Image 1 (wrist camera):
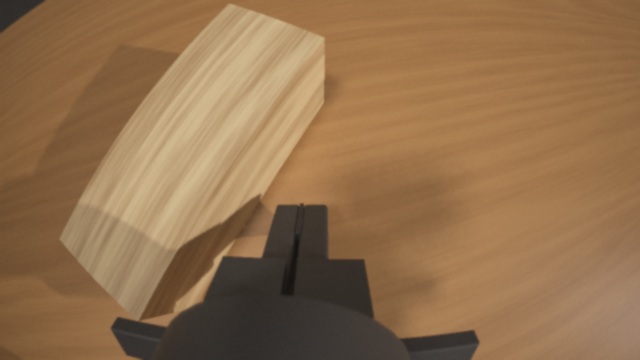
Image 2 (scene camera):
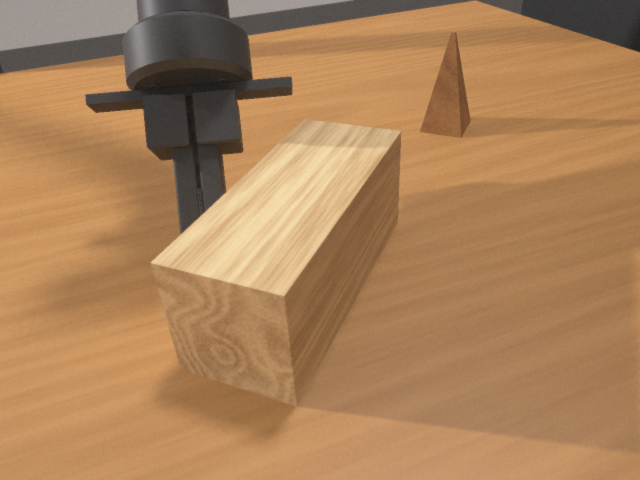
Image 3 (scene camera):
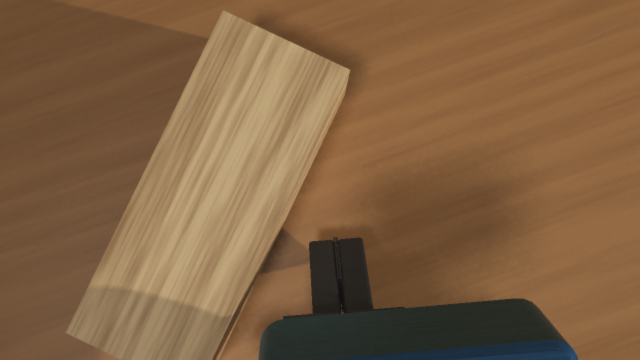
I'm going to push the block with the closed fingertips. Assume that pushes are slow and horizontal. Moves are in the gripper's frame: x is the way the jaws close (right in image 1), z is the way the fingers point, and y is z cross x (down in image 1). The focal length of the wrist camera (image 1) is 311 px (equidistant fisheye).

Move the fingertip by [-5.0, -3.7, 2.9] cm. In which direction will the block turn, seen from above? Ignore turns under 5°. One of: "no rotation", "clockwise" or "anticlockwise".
anticlockwise

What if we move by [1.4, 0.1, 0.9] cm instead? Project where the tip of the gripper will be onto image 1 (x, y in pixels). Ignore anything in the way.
[331, 214]

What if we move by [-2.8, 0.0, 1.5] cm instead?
[250, 206]

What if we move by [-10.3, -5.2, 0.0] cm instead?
[98, 122]
